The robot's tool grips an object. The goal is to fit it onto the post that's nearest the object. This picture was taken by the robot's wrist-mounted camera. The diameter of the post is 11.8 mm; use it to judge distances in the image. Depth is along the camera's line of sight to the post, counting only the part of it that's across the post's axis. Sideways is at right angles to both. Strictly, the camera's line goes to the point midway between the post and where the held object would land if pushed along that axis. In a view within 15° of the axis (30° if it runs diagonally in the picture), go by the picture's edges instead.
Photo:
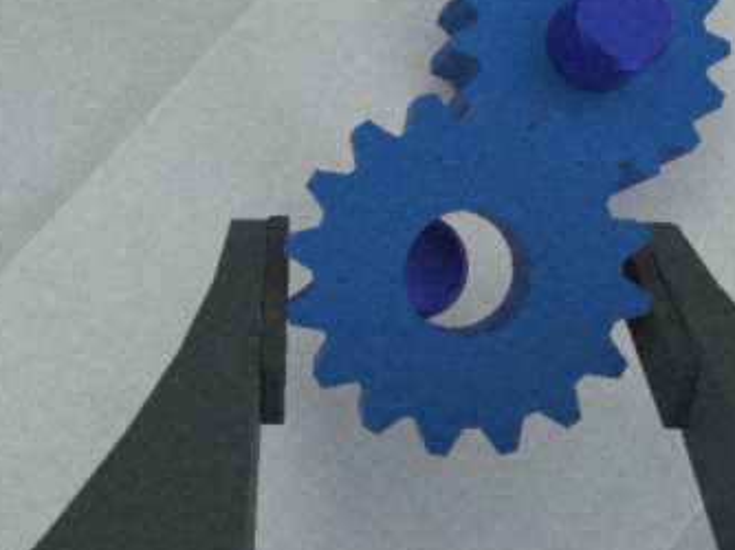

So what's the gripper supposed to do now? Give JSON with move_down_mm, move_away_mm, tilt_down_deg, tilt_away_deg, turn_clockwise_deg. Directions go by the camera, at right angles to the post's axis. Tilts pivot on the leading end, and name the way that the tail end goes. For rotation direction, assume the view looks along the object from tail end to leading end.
{"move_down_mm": -2.1, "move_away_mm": -2.3, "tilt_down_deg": -5, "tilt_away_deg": 12, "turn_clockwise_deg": 0}
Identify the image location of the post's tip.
(417, 264)
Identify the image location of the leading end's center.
(453, 268)
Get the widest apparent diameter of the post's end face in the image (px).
93 px
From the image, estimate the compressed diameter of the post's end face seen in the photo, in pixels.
90 px
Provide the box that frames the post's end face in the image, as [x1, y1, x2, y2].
[371, 218, 462, 310]
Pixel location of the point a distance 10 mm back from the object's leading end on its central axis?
(466, 273)
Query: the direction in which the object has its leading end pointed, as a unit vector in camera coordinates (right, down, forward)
[0.00, -0.04, 1.00]
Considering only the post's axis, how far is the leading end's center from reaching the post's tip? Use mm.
4 mm
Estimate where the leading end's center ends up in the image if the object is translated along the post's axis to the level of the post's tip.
(444, 272)
